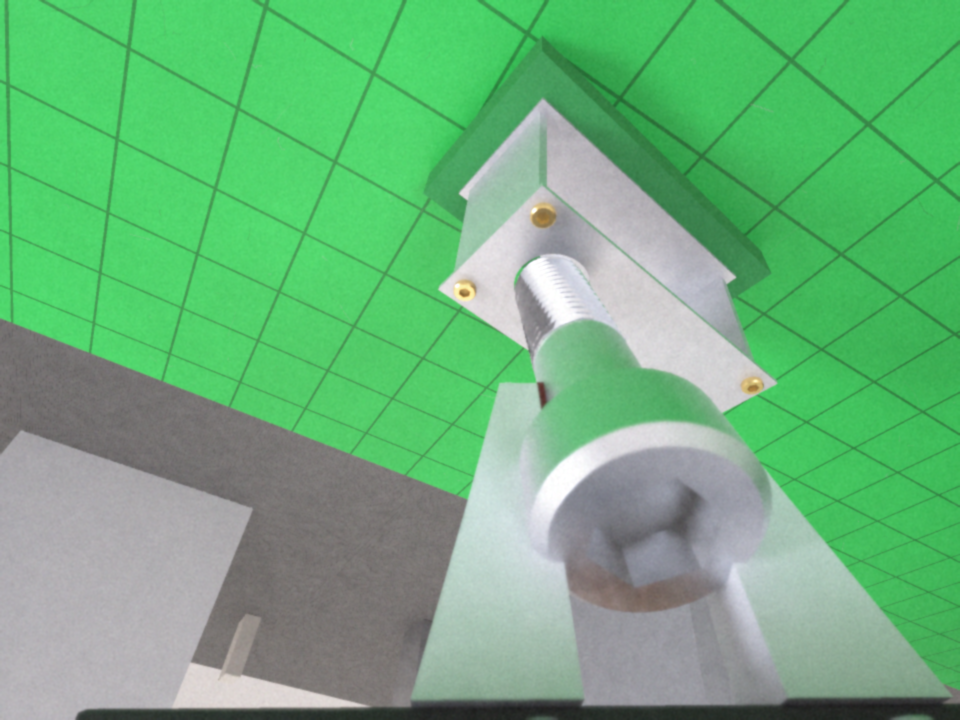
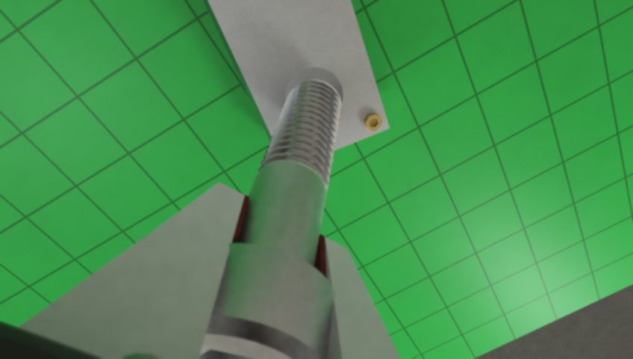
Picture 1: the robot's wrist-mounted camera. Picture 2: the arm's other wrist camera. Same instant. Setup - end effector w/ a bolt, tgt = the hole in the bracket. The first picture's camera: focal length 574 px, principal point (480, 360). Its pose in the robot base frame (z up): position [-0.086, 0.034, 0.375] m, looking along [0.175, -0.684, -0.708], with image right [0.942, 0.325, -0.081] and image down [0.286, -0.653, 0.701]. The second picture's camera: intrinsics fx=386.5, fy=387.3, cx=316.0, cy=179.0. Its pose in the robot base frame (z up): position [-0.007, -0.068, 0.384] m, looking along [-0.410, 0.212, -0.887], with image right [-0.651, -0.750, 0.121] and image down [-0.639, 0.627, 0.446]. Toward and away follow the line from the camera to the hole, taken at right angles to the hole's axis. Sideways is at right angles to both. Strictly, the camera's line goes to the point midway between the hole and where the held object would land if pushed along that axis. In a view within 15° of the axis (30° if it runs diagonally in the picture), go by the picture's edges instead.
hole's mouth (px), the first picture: (551, 285)
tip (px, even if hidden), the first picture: (549, 289)
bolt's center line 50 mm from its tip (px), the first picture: (585, 371)
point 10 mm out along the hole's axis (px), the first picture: (551, 308)
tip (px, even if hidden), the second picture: (314, 103)
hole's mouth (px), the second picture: (314, 97)
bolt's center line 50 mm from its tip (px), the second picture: (288, 197)
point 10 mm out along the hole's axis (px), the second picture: (317, 104)
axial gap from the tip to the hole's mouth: 3 mm
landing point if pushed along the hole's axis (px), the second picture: (313, 100)
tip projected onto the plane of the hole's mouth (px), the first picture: (549, 282)

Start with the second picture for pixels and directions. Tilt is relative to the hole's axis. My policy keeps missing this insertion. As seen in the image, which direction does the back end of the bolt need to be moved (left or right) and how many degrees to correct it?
Right, 18.8 degrees

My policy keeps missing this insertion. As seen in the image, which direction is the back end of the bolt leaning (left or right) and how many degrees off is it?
Left, 18.8 degrees

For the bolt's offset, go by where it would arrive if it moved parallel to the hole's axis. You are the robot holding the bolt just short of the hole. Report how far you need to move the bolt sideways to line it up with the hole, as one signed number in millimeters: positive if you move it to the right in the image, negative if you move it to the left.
+1 mm

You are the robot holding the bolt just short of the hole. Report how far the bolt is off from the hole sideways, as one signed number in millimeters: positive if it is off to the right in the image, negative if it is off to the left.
-1 mm

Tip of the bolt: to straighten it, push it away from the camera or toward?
Away

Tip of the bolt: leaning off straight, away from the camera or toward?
Toward

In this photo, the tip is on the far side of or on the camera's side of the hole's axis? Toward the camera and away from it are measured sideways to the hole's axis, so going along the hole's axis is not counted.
far side

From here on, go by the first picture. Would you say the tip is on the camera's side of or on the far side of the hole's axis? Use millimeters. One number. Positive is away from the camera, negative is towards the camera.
-1

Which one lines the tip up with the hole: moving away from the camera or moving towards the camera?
away
